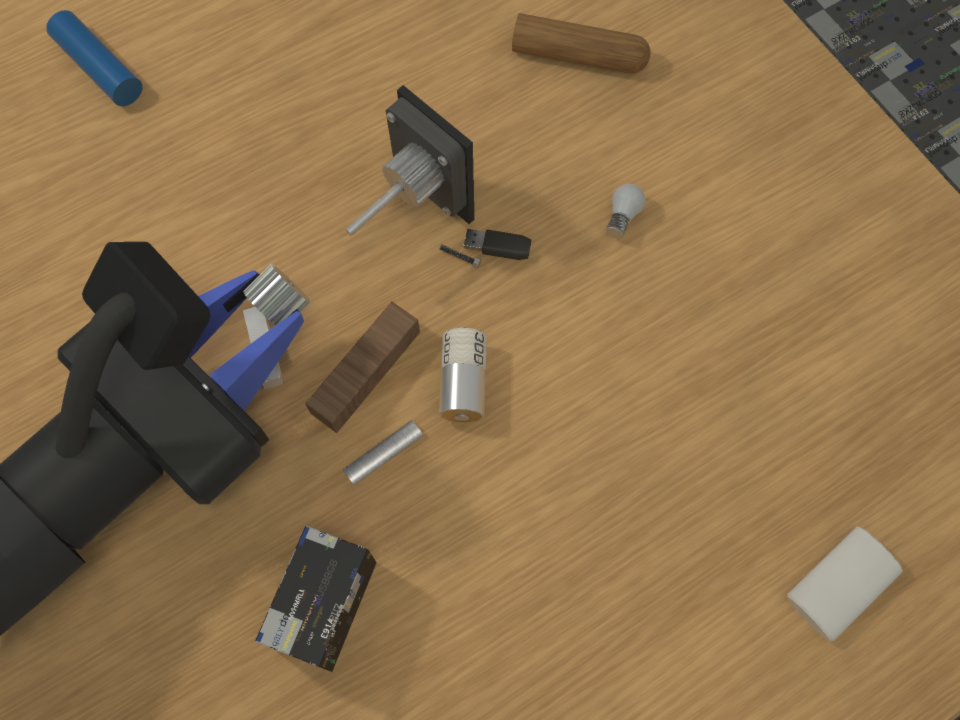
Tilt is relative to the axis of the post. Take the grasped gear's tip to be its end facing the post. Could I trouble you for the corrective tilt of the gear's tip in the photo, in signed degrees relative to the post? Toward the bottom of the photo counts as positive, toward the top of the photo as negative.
+3°

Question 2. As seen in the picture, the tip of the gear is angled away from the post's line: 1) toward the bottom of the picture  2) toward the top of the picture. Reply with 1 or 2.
2

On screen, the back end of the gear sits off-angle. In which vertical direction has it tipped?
Down

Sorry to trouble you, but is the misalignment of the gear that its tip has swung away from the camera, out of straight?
No

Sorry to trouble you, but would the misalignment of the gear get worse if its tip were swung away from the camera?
No

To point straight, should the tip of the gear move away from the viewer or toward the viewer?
away
